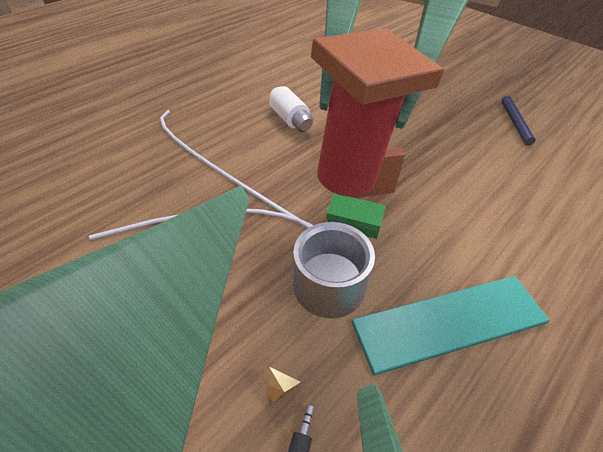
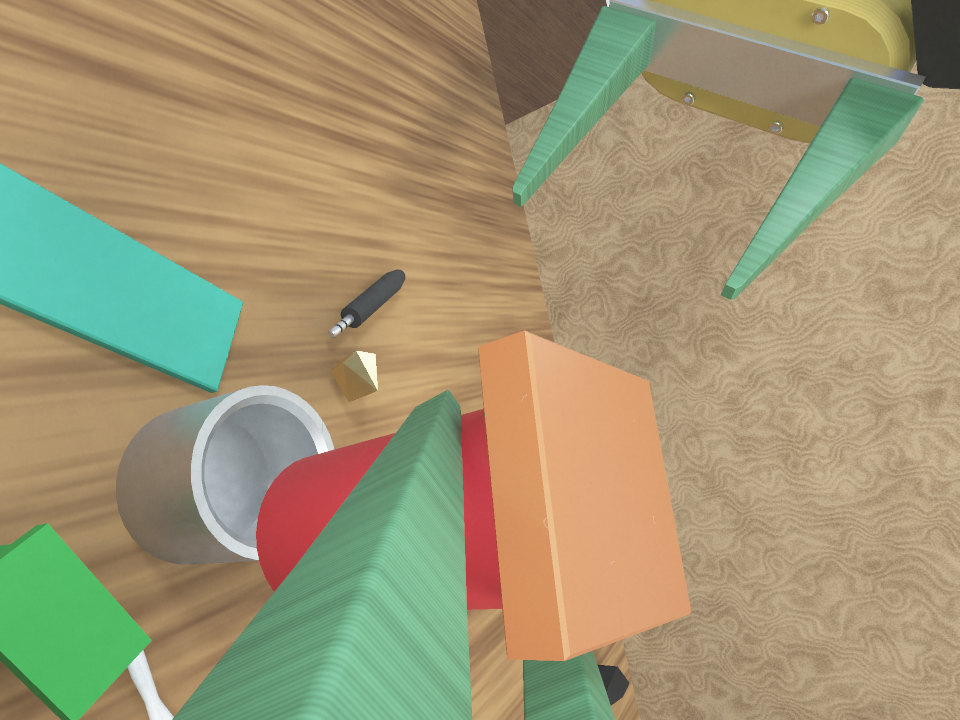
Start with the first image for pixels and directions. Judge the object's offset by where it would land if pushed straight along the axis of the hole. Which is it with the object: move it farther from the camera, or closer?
Move it closer to the camera, 23 mm.

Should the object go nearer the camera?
Yes

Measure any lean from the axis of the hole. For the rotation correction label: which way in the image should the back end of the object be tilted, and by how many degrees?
Left, 5°

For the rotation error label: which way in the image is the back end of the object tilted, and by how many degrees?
Right, 5°

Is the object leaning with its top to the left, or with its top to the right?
Top to the right
